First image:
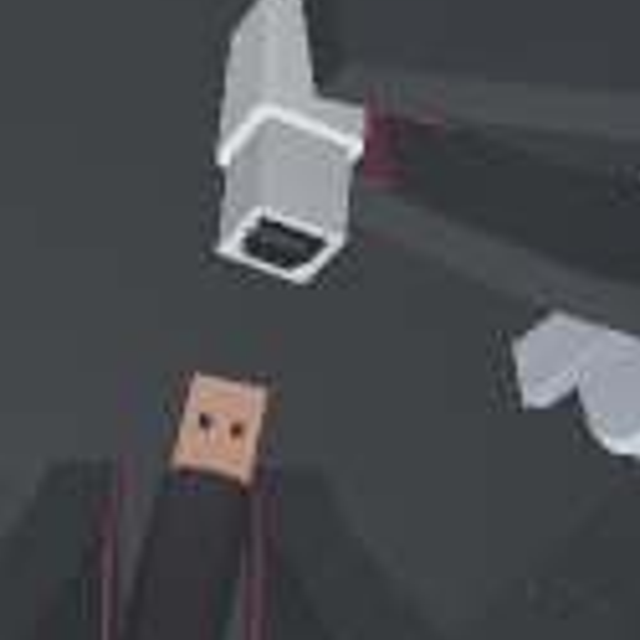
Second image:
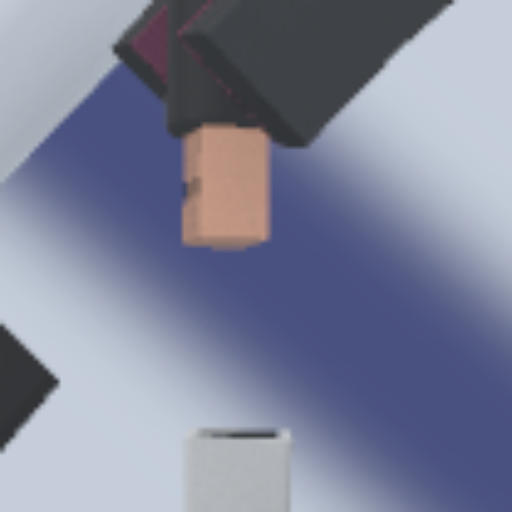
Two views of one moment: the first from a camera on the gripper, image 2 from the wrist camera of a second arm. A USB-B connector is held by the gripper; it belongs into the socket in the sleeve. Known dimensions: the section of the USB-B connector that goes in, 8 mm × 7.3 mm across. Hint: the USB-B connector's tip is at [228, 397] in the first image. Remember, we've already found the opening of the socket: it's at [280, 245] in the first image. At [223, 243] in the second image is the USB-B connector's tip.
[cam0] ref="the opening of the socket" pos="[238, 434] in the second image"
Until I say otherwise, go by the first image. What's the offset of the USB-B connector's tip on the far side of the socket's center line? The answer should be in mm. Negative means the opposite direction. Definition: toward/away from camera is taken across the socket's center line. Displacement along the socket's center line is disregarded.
0
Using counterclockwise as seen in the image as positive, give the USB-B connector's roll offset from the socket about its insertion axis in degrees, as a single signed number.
21
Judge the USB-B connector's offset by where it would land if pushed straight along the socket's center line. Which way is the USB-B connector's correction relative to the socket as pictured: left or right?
Right
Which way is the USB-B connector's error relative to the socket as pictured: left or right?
Left
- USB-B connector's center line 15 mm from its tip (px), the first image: [200, 519]
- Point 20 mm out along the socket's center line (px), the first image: [265, 397]
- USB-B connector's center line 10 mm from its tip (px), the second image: [224, 151]
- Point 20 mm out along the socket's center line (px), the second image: [242, 243]
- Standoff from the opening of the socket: 20 mm
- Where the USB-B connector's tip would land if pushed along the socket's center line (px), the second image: [219, 430]
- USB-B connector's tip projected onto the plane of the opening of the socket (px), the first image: [245, 244]
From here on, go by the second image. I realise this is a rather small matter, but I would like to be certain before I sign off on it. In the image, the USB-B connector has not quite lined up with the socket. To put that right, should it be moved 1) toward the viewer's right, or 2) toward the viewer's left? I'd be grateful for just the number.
1
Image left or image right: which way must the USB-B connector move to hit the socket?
Image right
